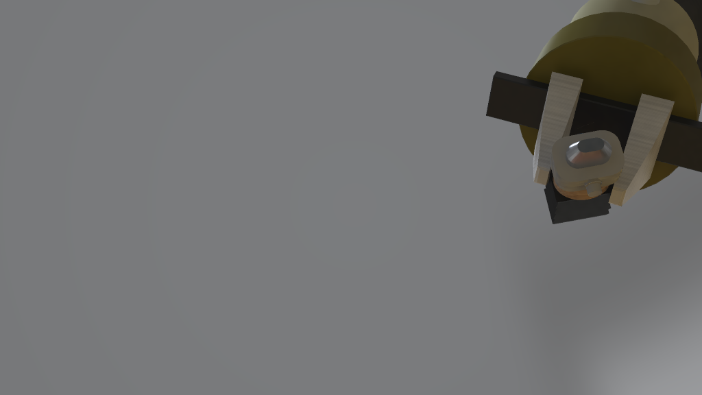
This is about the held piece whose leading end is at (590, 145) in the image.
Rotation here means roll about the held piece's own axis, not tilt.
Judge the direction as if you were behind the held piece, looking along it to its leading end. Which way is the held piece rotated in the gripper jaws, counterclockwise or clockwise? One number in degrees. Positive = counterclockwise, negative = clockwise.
-29

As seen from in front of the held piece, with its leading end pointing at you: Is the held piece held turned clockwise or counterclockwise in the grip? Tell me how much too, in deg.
counterclockwise, 29°

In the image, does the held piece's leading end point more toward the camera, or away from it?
toward
